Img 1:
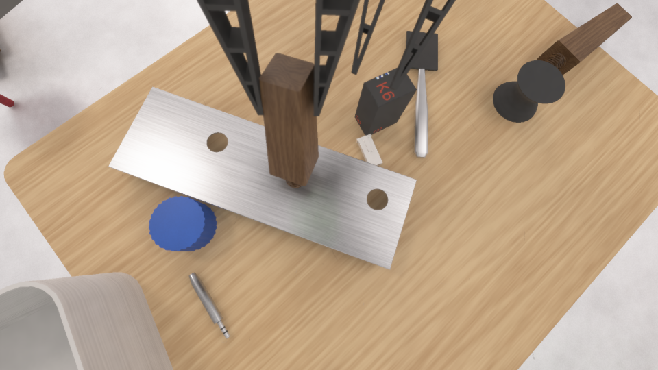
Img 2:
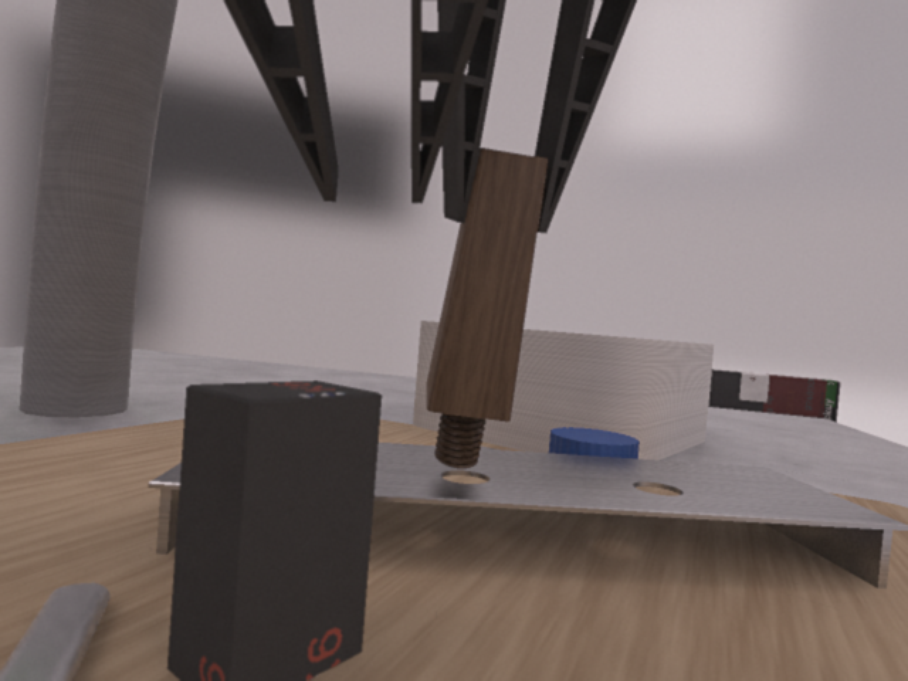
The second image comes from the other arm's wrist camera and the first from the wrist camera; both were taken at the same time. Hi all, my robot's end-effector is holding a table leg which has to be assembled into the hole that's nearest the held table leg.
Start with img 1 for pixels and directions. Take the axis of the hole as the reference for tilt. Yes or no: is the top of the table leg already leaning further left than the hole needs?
no
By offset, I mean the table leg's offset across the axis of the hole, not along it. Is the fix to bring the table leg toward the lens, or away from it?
Away from the lens, 7.8 mm.
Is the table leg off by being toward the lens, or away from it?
Toward the lens, 7.8 mm.
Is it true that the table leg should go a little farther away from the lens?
Yes
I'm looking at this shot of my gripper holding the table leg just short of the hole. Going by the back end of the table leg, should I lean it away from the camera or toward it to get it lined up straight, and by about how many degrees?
Toward the camera, 13.9°
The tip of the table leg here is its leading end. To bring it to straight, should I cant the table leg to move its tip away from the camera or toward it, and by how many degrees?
Tip away from the camera, 13.9°
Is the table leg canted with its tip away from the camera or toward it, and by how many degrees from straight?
Tip toward the camera, 13.9°
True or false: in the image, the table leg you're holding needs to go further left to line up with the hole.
False
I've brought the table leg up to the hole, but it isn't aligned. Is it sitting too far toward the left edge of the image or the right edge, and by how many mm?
The left edge, 2.4 mm
